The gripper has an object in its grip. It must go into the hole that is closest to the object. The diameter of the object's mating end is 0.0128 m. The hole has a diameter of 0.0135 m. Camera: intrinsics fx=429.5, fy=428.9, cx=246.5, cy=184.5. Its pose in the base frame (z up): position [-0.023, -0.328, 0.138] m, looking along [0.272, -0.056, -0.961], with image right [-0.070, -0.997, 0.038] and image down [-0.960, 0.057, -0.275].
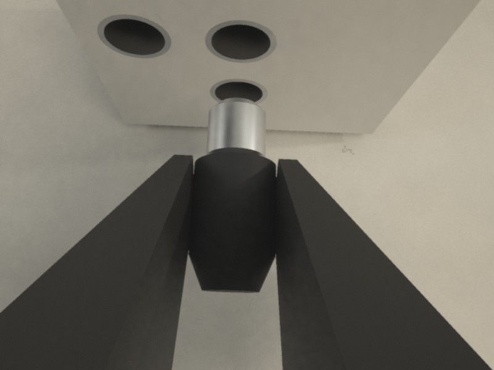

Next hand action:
Shift the object 2.8 mm nearer to the camera. Then push it straight in.

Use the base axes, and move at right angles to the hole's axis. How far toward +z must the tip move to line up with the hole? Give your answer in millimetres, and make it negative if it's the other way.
2.8

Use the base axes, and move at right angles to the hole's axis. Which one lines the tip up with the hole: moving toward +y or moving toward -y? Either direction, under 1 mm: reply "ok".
ok

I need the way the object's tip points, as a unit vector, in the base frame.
[1.00, -0.10, 0.00]

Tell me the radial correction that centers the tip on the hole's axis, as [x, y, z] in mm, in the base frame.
[0.0, -0.1, 2.8]

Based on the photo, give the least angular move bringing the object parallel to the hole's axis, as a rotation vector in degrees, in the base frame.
[0, 0, 0]

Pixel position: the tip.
(237, 107)

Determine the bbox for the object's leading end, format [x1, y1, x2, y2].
[217, 97, 257, 115]

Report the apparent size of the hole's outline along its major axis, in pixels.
59

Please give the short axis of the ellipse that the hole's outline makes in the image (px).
35

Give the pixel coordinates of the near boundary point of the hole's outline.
(241, 24)

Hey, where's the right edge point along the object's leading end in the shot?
(257, 108)

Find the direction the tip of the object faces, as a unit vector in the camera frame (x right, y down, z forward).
[0.03, -0.96, 0.28]

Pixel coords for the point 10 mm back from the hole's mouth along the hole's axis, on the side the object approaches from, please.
(239, 82)

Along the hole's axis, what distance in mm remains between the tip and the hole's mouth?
14.7 mm

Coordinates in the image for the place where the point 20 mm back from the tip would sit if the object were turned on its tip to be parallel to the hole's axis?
(234, 193)
